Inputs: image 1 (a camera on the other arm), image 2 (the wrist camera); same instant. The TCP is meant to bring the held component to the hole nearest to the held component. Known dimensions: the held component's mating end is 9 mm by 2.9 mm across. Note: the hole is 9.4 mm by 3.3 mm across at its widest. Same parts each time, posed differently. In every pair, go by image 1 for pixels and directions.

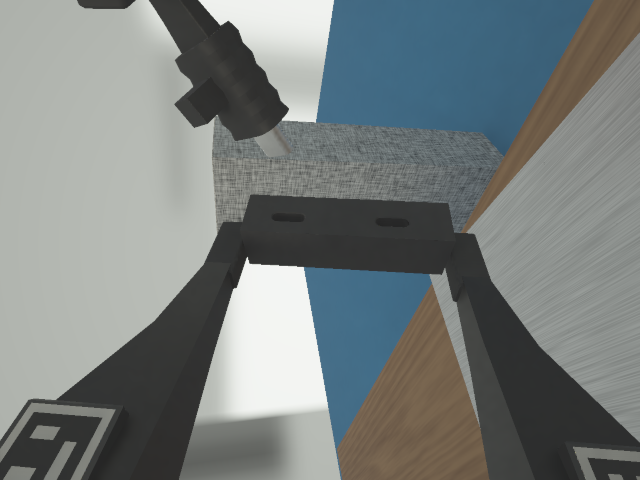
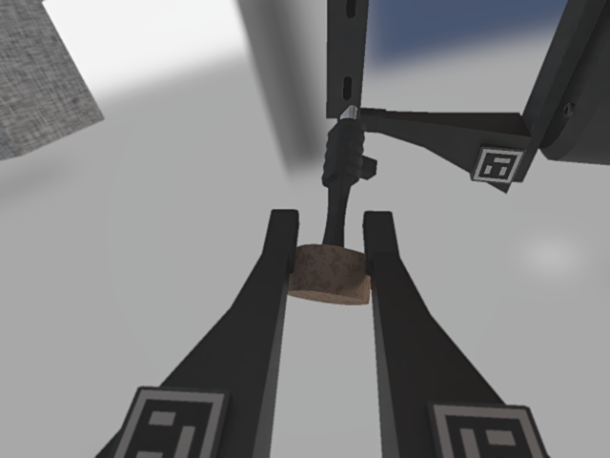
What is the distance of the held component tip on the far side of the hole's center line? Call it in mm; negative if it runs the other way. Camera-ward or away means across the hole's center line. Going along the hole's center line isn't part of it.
0
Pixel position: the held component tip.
(280, 152)
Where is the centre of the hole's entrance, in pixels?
(288, 216)

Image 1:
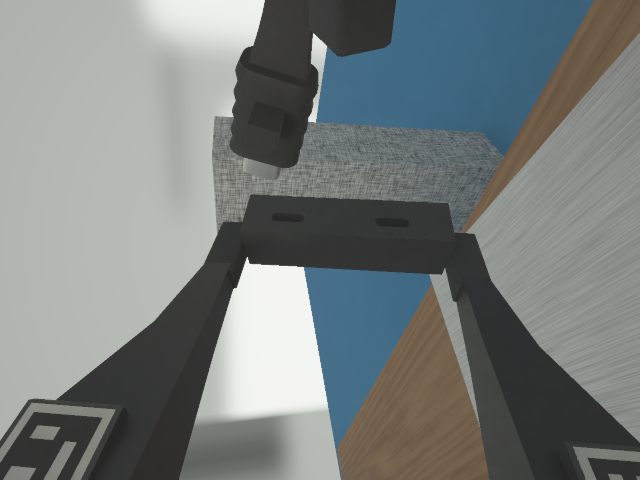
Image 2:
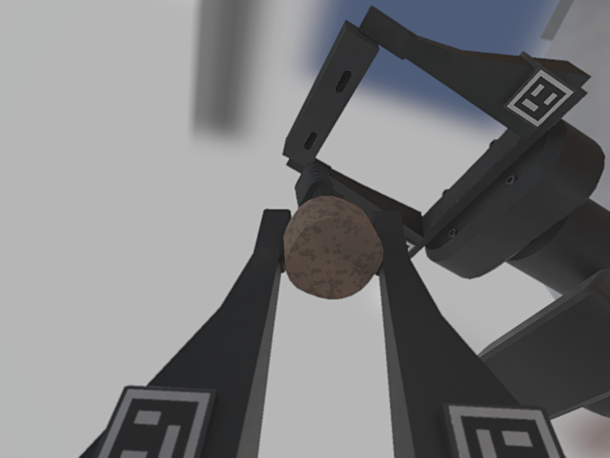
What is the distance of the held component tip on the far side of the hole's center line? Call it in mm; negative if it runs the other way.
-2
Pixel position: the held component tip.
(260, 172)
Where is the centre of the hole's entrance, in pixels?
(288, 216)
